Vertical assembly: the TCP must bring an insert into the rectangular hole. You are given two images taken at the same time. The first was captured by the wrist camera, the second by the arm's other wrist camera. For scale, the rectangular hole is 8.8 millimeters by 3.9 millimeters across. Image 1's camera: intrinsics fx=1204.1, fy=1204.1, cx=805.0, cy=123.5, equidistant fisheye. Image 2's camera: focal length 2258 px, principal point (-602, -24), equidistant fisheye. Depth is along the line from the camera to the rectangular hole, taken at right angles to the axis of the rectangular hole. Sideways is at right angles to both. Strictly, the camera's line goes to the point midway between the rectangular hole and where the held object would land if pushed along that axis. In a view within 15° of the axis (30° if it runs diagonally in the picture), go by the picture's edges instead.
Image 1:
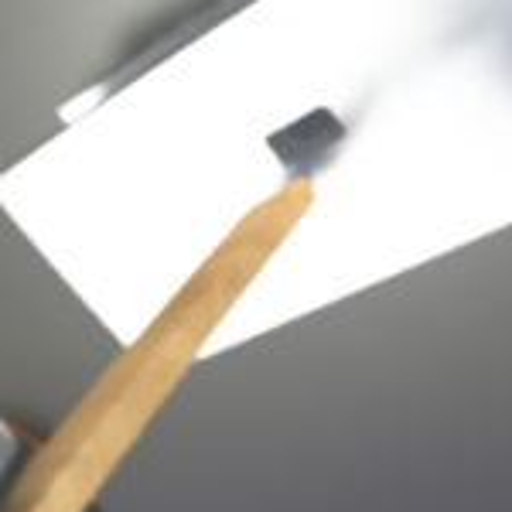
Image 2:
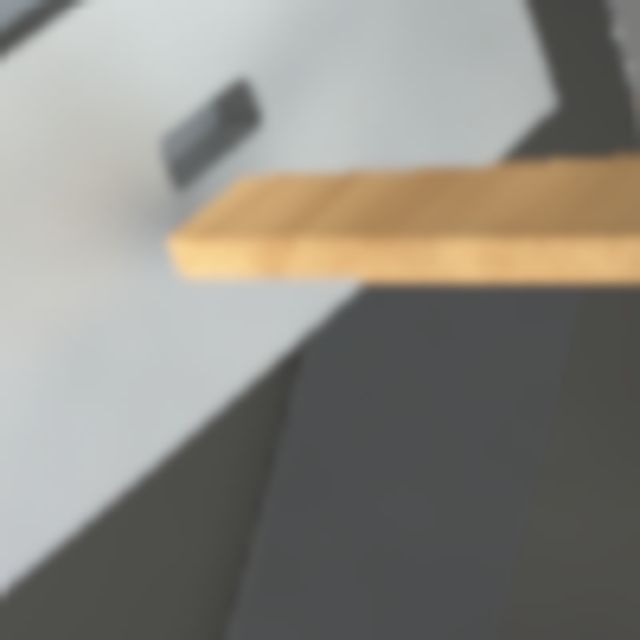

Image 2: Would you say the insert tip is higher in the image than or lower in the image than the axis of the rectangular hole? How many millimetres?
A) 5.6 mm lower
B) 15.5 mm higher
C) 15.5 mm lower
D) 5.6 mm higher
A
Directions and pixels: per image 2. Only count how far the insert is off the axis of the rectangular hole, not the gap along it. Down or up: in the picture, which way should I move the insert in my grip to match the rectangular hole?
up
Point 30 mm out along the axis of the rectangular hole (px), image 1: (154, 364)
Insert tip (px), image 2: (216, 225)
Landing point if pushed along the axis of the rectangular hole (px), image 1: (295, 185)
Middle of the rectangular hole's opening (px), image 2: (211, 133)
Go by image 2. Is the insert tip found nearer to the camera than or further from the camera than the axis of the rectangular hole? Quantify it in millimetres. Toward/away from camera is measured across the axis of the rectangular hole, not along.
1.4 mm nearer
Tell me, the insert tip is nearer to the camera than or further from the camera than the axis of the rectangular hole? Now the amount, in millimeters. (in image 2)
1.4 mm nearer
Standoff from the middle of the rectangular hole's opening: 2.8 mm
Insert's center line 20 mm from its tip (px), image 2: (448, 222)
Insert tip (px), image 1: (284, 202)
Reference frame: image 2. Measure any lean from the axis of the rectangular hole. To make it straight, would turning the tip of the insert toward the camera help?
Yes
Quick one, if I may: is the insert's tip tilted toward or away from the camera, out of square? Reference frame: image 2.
Away
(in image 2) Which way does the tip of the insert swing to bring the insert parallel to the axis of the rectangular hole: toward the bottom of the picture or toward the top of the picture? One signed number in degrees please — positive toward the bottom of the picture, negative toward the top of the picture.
-5
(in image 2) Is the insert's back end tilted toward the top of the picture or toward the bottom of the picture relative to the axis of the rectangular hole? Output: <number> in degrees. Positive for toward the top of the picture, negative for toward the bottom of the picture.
5
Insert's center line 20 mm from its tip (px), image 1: (177, 331)
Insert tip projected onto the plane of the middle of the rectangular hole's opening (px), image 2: (186, 221)
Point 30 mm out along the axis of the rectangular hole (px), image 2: (586, 159)
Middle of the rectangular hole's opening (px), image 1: (303, 136)
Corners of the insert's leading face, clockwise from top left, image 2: (165, 239), (247, 172), (265, 211), (184, 279)
